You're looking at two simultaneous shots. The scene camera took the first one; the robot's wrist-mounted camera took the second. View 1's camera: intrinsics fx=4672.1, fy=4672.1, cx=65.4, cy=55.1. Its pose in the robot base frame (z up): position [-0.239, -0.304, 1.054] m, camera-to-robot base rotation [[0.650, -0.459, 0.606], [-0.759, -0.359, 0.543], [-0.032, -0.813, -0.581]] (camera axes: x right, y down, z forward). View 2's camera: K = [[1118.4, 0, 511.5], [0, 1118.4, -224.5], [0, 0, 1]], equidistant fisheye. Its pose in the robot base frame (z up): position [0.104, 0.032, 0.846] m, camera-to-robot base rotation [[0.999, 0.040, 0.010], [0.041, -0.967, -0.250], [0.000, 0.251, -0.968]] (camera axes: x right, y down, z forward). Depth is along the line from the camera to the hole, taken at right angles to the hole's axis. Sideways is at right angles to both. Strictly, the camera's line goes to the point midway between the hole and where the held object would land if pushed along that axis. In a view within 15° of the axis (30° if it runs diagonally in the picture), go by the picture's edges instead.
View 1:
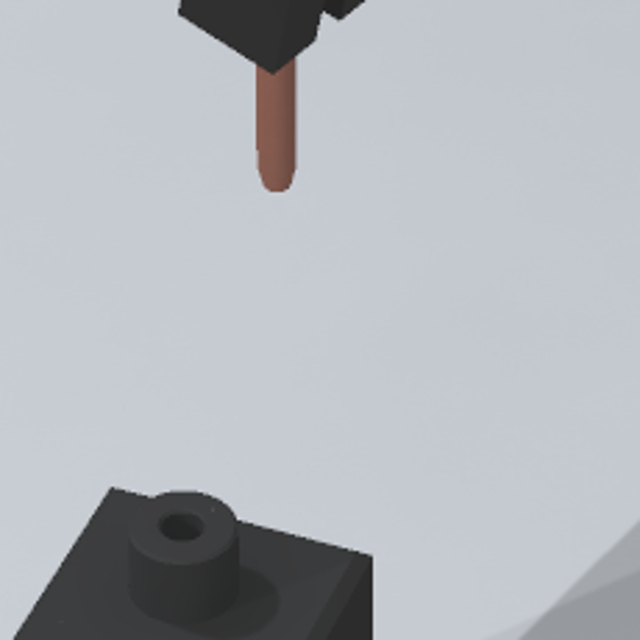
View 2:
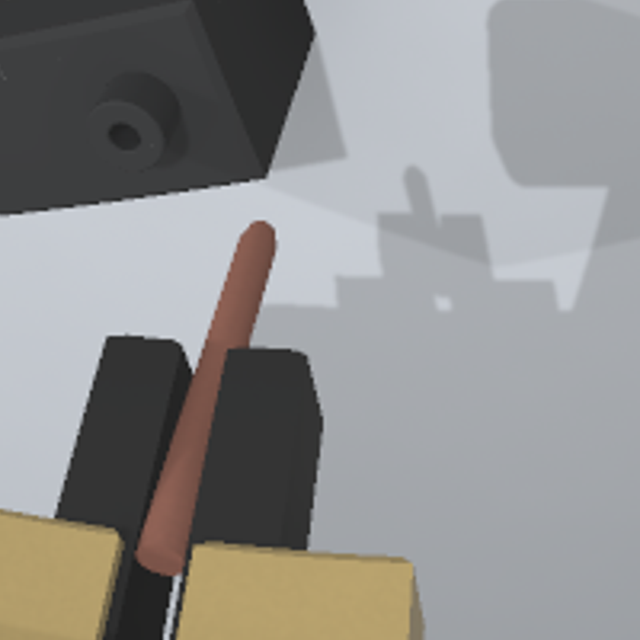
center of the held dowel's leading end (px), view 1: (277, 183)
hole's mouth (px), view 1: (182, 524)
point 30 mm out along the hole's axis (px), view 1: (177, 308)
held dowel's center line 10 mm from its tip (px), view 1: (276, 110)
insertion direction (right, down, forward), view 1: [0.03, 0.81, 0.58]
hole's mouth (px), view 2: (124, 138)
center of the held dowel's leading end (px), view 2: (262, 230)
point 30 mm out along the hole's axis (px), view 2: (52, 267)
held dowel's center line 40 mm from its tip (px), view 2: (180, 495)
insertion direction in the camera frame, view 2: [0.00, -0.25, 0.97]
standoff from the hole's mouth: 27.2 mm
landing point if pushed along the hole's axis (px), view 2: (300, 109)
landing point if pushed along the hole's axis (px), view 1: (278, 376)

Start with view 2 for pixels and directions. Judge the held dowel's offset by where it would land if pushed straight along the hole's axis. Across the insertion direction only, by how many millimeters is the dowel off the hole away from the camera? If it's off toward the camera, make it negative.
-17.6 mm

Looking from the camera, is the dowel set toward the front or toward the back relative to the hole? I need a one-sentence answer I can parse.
It is set toward the front.

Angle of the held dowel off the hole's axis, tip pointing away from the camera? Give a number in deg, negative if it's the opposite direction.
0

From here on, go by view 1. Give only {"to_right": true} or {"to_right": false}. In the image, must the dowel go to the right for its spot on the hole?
{"to_right": false}

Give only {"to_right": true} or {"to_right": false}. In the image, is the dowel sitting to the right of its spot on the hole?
{"to_right": true}
